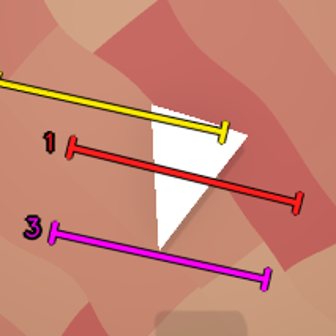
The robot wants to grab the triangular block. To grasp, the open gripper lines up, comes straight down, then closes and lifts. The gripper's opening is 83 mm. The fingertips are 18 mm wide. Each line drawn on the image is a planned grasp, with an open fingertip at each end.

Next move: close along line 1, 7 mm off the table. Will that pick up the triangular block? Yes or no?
Yes
